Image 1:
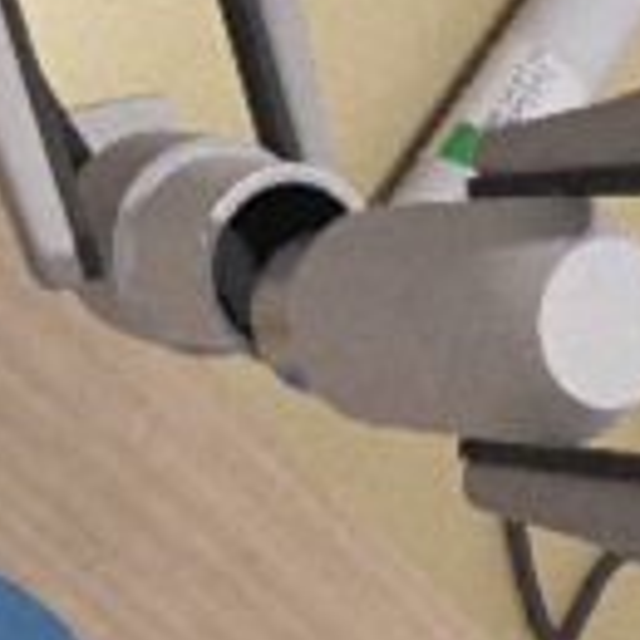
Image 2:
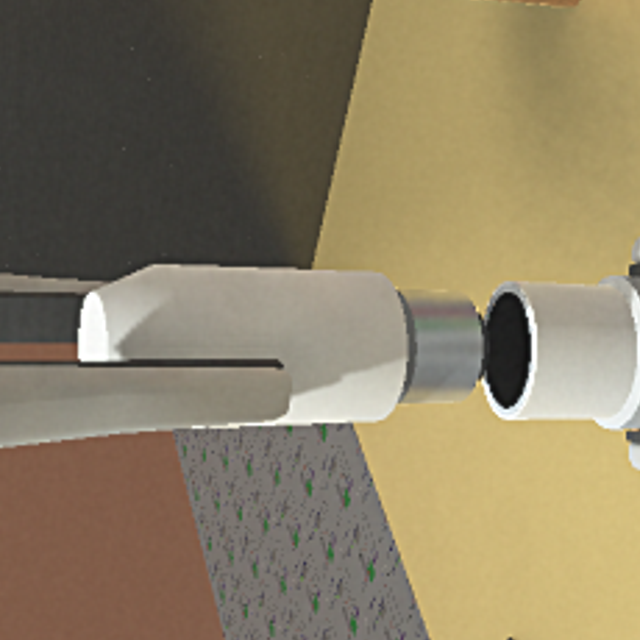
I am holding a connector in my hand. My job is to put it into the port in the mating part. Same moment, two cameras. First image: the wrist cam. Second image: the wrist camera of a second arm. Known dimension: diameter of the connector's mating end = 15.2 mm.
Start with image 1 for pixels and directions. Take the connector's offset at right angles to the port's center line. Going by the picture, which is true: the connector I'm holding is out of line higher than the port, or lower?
lower
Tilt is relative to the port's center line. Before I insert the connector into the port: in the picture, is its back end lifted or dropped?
Lifted
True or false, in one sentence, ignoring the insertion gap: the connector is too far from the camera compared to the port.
True, it is too far from the camera.
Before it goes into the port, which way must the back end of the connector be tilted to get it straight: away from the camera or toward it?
The back end must be tilted 2° away from the camera.
